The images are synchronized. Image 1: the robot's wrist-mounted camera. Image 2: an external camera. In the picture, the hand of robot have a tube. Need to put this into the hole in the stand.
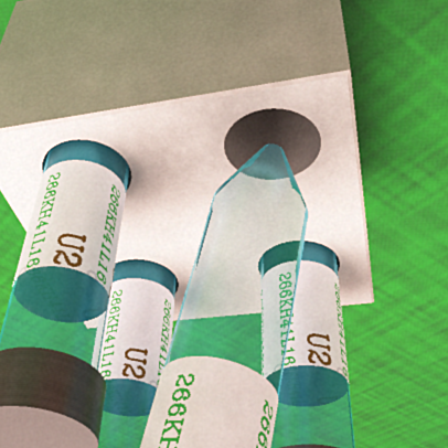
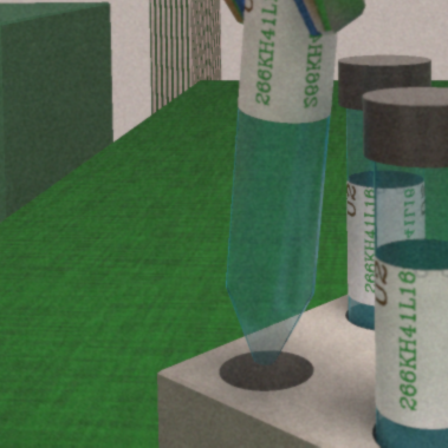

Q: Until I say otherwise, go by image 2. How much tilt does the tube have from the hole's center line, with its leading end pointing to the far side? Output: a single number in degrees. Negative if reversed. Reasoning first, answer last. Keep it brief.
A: If it were straight, the tube would be seen about 67° from end-on
It's seen about 59° from end-on
Its tail end leans 67 - 59 = 8° to the near side, so its leading end points to the far side
Final answer: +8

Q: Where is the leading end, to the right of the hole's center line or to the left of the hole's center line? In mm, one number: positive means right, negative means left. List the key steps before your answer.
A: Leading end at [264, 359], hole at [266, 369]
Gap along the axis ≈ 2.3 mm
Pushed straight in, it lands at [264, 370]
Its miss has a component of 1.8 px left
Scale that way ≈ 4.99 px/mm
Offset = 1.8 / 4.99 = 0.4 mm
Final answer: -0.4

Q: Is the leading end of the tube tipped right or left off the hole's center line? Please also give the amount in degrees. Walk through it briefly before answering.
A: Leading end at [264, 359]
50 mm back along its center line: [283, 121]
If it were straight, that would be at [260, 111]
The difference has a component of 21.9 px right
At about 5.15 px/mm, that's 21.9 / 5.15 = 4.3 mm
Its tail end leans asin(4.3 / 50) = 5° that way, so its leading end points left
Final answer: left, 5°

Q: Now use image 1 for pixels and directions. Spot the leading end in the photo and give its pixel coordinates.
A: [272, 152]

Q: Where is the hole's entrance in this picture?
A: [272, 145]

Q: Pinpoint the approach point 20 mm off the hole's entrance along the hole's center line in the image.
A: [274, 221]

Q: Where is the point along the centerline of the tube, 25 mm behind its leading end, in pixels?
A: [250, 248]

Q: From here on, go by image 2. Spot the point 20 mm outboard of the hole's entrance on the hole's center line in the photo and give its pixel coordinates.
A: [265, 271]

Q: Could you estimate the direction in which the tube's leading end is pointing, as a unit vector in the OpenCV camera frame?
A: [-0.08, 0.98, 0.19]

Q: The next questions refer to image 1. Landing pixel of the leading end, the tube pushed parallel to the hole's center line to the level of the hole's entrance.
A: [272, 144]

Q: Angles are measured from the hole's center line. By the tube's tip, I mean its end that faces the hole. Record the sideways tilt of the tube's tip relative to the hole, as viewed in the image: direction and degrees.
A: Right, 10°

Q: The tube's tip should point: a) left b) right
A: a
